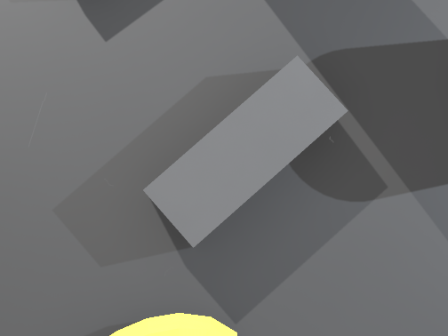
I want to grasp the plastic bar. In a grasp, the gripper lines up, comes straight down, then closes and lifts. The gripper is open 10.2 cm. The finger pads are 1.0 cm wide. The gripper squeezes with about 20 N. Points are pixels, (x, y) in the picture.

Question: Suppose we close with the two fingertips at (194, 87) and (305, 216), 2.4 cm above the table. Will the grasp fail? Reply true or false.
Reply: false
